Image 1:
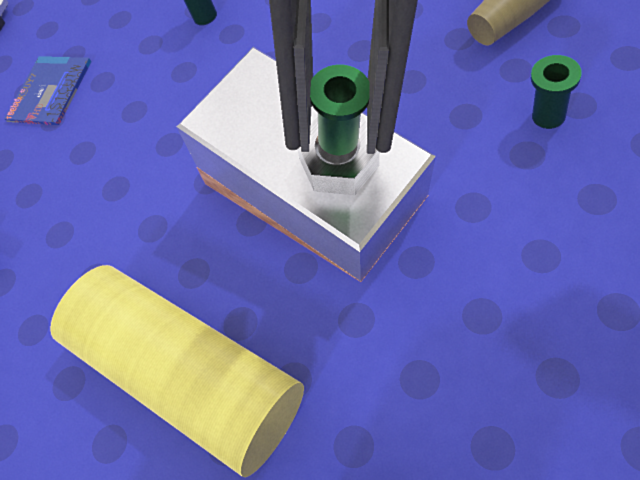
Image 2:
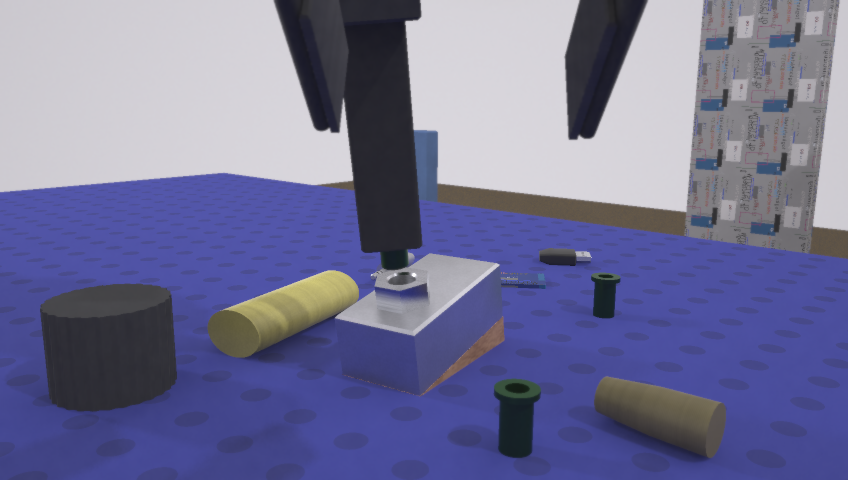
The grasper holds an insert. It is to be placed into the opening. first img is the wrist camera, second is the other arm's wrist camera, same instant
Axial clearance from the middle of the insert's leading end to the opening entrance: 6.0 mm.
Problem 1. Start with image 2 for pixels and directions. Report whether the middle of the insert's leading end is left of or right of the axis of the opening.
left

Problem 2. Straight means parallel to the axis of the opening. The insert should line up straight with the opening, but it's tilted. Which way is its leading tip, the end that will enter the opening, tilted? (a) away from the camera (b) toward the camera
a

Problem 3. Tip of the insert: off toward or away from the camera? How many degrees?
Away, 4°

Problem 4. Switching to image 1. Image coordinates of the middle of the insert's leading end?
x=338, y=137

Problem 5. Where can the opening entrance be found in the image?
x=337, y=144

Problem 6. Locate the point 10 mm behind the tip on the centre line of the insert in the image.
x=339, y=113

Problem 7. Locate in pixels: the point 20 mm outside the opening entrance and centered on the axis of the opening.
x=333, y=96

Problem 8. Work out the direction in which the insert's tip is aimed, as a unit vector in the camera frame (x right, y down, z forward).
[0.01, 0.40, 0.92]

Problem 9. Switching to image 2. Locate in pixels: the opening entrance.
x=401, y=278

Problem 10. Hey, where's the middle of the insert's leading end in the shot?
x=395, y=264

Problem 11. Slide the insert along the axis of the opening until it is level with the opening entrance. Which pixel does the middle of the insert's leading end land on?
x=396, y=279

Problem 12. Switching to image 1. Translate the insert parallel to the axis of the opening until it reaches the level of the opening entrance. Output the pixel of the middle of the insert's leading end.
x=339, y=150

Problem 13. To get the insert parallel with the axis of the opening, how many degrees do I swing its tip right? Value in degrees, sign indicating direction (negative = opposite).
4

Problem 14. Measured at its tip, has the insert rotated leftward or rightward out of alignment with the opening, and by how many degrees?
Leftward, 4°
